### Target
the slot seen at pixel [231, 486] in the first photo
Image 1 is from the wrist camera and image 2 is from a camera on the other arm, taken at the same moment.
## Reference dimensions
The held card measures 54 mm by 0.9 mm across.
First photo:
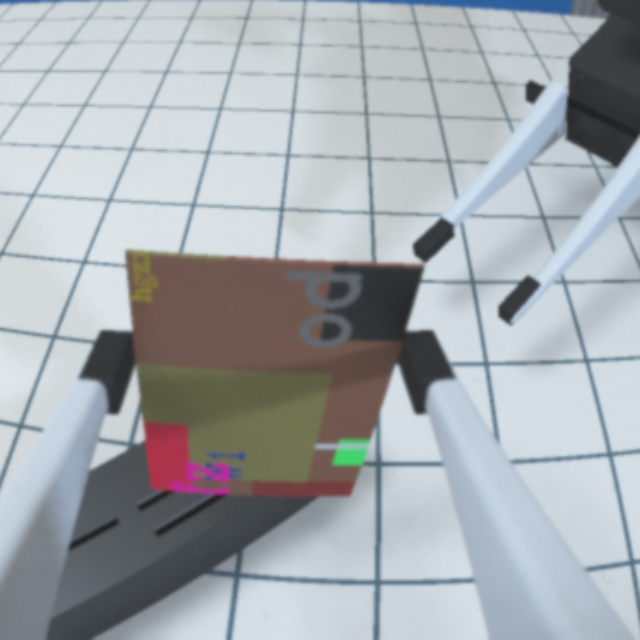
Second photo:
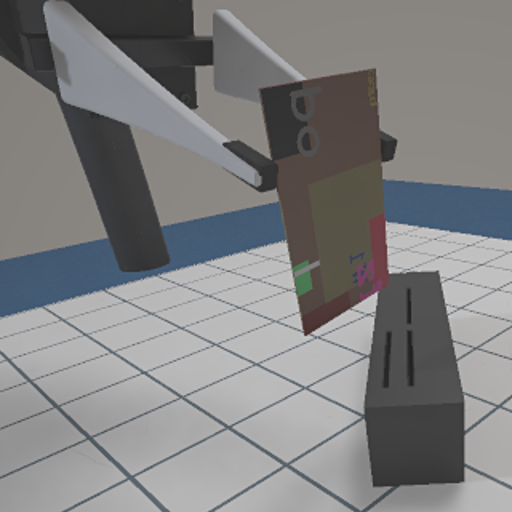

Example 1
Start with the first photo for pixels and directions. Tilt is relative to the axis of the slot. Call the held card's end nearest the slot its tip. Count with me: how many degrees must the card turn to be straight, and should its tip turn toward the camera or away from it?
5 degrees, away from the camera.

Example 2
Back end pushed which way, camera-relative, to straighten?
Toward the camera.

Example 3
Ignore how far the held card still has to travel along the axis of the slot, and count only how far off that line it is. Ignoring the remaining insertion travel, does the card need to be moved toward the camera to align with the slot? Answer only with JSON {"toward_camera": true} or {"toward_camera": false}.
{"toward_camera": false}

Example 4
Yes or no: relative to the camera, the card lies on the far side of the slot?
No

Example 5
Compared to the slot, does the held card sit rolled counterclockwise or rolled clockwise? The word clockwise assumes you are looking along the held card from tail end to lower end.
Clockwise

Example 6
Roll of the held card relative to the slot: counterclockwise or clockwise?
Clockwise
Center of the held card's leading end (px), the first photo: (251, 494)
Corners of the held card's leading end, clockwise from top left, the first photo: (157, 487), (345, 494), (345, 497), (157, 489)
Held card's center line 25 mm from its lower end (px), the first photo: (257, 447)
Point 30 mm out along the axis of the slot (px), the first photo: (223, 444)
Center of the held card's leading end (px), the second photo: (349, 308)
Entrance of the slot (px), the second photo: (387, 356)
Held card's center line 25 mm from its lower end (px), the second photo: (343, 253)
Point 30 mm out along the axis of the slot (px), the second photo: (381, 292)
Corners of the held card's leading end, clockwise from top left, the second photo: (306, 334), (385, 285), (387, 286), (308, 335)
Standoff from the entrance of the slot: 23 mm
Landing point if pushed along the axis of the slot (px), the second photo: (355, 356)
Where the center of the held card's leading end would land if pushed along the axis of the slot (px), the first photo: (255, 522)

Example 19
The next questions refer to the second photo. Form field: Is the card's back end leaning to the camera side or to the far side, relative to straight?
The back end leans 8° to the camera side.

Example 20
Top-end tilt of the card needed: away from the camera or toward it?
The top end needs tilting 8° away from the camera.
